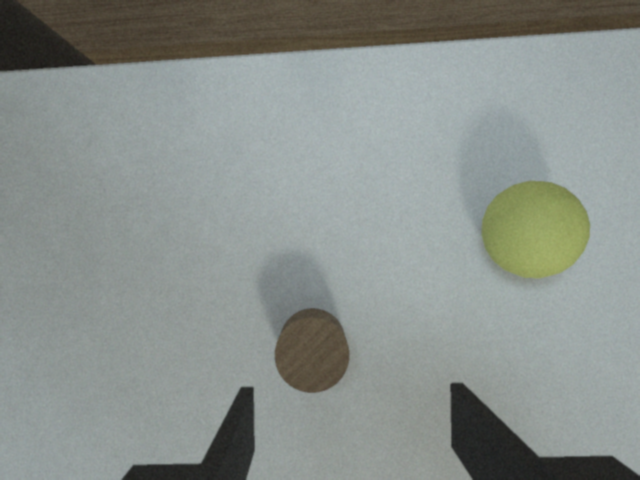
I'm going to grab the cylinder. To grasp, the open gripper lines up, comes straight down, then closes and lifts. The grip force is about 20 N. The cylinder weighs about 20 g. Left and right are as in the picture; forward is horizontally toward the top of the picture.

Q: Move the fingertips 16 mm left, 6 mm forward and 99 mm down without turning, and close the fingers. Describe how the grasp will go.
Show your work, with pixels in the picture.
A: Open fingertips: (251, 331) and (363, 329)
Their height above the table: 15 mm
Way in: clear.
The fingers overlap it by 16 mm from their tips.
Width at the pads: 36 mm
Once gripped, the pads press on it head-on.
Weight: about 20 g
Center of mass: (312, 347), 10 mm horizontally from the middle of where it's gripped
The pads can hold that.
Answer: It's held firmly, and lifts cleanly.

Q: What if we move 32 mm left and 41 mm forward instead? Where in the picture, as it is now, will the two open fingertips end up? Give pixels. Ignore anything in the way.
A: (150, 284) and (345, 280)

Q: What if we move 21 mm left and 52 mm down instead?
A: (223, 367) and (363, 365)

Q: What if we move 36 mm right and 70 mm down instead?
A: (353, 356) and (480, 354)

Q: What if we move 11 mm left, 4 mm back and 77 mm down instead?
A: (254, 360) and (377, 358)

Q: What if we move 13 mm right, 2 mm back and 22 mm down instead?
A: (300, 398) and (467, 395)

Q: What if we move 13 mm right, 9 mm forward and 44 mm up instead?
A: (290, 463) and (581, 458)

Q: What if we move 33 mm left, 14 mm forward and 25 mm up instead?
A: (105, 404) and (346, 399)

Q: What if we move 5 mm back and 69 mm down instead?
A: (277, 367) and (405, 365)
